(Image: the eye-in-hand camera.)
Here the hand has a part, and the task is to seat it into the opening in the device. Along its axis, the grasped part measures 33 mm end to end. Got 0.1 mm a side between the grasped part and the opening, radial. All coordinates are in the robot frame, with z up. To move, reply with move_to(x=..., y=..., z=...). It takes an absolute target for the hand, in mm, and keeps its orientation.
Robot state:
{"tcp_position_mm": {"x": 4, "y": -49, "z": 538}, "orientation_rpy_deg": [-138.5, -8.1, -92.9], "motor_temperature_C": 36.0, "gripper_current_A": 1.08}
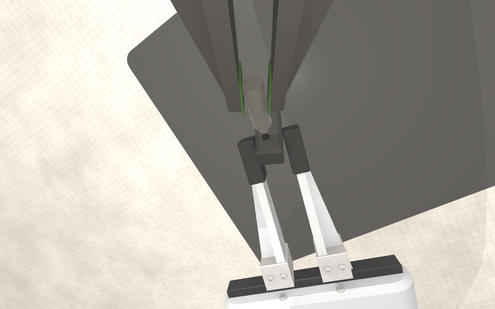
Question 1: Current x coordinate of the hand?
4
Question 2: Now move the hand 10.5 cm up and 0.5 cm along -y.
move_to(x=4, y=-54, z=643)
